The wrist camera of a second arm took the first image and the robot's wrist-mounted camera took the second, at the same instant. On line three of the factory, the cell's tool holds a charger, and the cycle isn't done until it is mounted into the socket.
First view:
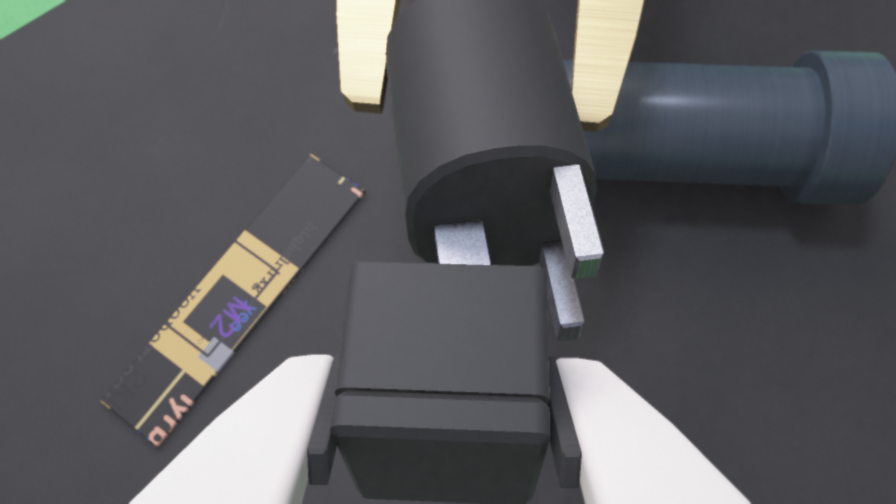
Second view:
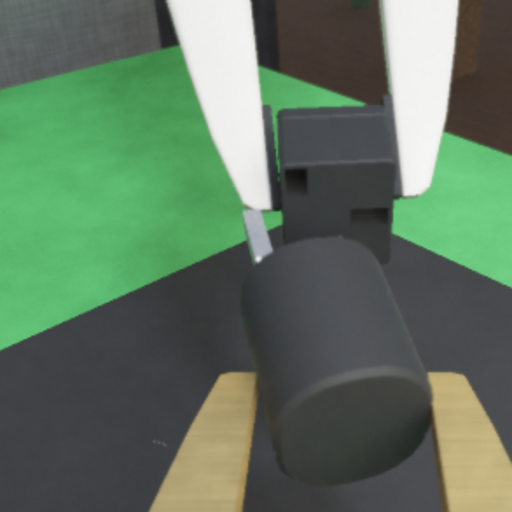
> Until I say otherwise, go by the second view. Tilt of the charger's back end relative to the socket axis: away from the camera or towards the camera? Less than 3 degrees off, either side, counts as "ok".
ok
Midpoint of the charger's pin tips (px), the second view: [294, 248]
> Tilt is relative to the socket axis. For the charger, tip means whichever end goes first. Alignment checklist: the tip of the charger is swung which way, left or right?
left
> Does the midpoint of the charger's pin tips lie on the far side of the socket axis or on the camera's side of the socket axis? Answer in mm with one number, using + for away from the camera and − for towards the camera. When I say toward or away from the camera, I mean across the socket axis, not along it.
5
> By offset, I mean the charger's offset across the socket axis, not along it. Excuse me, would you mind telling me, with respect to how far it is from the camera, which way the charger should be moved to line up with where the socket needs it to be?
Nearer the camera
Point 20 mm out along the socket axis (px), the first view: [455, 206]
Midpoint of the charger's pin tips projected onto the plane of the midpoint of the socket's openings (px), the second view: [293, 238]
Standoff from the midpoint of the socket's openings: 4 mm
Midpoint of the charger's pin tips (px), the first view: [519, 311]
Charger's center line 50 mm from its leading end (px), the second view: [347, 410]
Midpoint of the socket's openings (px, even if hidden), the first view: [449, 315]
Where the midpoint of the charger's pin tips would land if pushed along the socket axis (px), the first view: [519, 333]
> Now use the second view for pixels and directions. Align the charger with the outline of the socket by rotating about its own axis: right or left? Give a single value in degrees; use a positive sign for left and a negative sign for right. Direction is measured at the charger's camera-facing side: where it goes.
0
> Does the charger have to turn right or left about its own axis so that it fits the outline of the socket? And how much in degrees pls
0 degrees
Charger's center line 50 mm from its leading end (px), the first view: [473, 79]
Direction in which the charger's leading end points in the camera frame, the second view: [-0.26, -0.73, 0.63]
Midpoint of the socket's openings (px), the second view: [338, 218]
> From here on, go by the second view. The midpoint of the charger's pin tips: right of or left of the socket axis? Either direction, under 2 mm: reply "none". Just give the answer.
Left
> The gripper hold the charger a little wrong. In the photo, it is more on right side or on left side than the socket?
Left side
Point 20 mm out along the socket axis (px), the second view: [344, 275]
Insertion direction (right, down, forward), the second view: [-0.08, -0.75, 0.65]
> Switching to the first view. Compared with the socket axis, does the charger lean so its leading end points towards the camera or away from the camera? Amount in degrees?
0 degrees
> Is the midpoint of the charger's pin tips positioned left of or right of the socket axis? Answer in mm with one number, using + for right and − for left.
11
